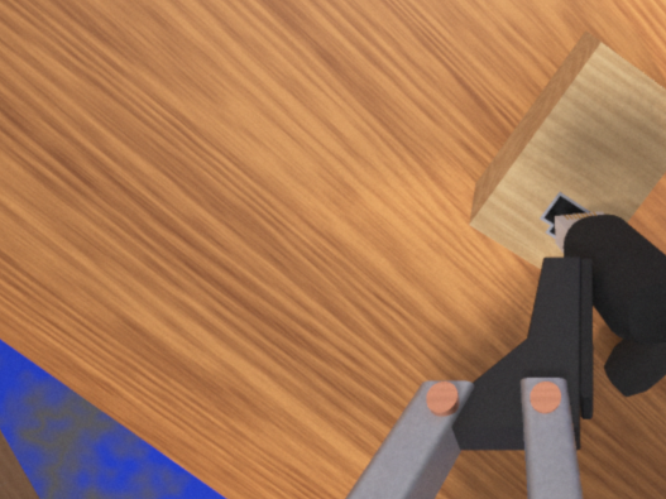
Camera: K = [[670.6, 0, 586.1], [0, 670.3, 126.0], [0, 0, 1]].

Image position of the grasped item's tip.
[578, 226]
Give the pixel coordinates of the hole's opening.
[571, 219]
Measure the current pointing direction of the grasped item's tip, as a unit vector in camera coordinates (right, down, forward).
[-0.28, -0.15, 0.95]
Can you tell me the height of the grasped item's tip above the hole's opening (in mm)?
8.6 mm
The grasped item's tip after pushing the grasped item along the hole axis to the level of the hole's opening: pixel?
[575, 214]
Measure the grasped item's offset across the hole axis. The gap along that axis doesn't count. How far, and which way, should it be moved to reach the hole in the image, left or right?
1.2 mm left
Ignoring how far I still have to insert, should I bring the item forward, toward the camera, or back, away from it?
I should bring it back.
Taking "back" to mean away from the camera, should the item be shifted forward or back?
back
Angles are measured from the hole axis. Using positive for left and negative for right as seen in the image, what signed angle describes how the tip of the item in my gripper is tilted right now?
11°
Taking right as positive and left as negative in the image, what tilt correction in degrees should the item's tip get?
11°
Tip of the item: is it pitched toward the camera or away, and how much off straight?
Away, 2°
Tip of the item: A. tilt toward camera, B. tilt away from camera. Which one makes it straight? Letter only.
A
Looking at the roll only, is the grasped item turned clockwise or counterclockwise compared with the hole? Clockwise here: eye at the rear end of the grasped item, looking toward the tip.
counterclockwise
